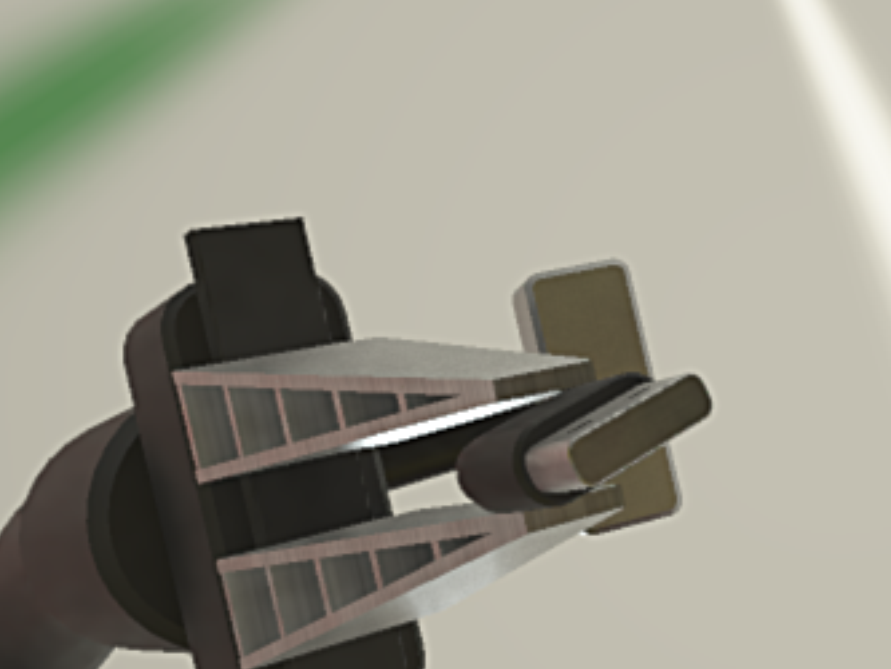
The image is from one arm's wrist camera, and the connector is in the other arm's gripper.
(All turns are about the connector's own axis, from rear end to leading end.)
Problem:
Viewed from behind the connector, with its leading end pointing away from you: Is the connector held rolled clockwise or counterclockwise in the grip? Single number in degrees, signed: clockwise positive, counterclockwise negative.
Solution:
15
